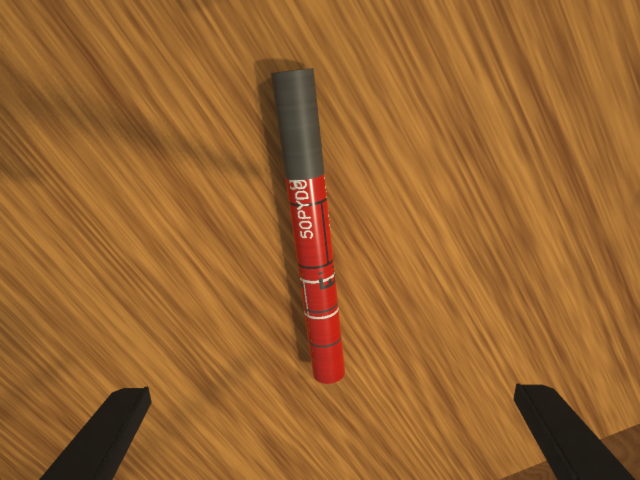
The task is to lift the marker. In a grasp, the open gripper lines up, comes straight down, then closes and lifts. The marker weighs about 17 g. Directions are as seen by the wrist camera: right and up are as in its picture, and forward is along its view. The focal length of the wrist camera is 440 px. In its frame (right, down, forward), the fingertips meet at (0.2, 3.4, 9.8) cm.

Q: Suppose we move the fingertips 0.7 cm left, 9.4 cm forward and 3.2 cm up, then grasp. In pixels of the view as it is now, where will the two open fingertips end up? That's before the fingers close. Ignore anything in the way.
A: (217, 245) and (403, 242)

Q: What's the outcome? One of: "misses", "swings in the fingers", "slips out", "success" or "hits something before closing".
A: success

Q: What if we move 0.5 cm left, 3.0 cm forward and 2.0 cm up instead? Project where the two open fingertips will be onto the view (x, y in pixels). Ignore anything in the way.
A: (172, 289) and (451, 285)

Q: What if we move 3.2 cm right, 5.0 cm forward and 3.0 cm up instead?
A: (302, 254) and (543, 251)

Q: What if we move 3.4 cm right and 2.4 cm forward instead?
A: (307, 363) and (600, 360)

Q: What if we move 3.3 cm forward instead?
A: (192, 355) and (465, 353)

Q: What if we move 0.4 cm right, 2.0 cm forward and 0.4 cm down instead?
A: (195, 383) and (497, 381)

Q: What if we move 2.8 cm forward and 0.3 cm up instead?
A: (188, 350) and (470, 347)
